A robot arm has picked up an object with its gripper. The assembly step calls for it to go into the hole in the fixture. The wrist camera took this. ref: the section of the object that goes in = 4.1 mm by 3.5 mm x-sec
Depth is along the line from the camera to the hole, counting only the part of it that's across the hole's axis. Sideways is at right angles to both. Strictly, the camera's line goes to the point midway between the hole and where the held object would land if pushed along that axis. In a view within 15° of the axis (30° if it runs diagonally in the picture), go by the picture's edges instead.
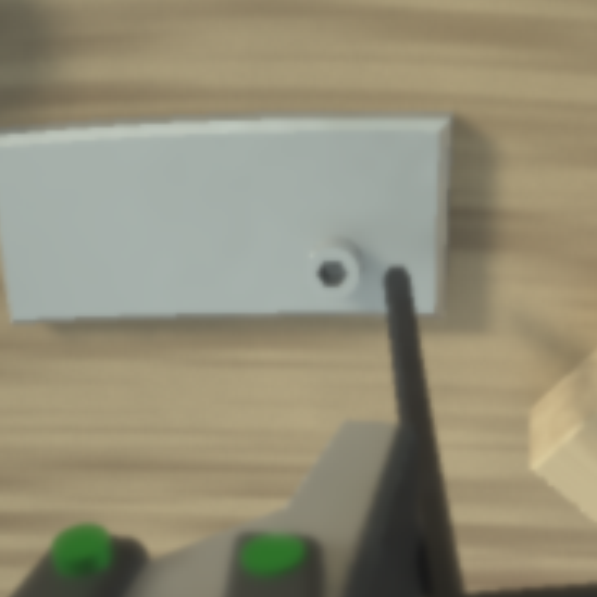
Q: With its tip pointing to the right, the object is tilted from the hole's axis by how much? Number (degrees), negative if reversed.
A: -8

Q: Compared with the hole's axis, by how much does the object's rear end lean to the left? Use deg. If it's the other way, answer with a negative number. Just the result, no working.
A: -8

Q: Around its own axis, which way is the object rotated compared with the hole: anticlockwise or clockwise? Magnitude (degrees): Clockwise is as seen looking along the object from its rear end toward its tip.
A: Unclear from this view: somewhere between 12° clockwise and 19° anticlockwise. A closer look or another angle would help.

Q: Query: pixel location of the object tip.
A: [396, 276]

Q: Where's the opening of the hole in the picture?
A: [332, 273]

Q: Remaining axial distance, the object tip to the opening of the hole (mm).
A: 2.1 mm

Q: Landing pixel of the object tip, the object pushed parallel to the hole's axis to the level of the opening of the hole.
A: [398, 271]
